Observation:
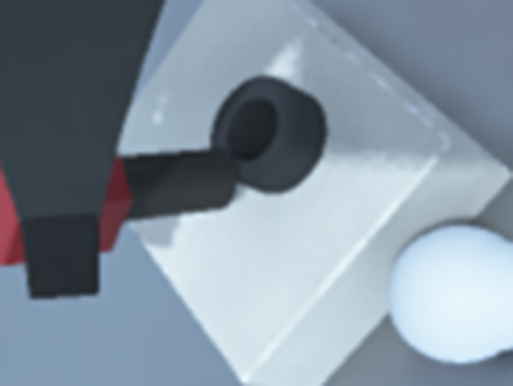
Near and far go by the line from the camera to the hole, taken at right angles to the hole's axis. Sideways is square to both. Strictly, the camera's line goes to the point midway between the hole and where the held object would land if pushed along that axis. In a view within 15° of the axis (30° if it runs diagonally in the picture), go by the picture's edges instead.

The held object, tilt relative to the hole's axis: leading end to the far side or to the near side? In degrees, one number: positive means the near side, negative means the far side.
1
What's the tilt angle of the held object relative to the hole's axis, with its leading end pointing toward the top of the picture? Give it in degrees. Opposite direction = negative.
20
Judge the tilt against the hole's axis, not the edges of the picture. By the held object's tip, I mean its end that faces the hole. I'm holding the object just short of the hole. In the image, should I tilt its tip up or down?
Down
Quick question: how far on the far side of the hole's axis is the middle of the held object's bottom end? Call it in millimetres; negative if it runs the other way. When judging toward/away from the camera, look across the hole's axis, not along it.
1.3
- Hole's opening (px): [252, 129]
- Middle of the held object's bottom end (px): [215, 179]
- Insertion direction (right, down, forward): [0.73, 0.17, 0.66]
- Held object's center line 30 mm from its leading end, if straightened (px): [75, 127]
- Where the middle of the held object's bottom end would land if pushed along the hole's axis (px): [223, 182]
